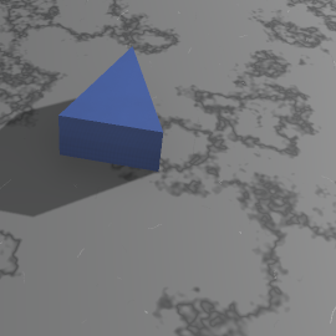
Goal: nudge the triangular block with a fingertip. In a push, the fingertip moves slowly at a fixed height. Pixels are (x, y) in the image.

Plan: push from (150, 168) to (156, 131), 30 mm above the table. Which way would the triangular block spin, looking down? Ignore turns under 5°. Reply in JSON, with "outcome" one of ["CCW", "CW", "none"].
{"outcome": "CCW"}
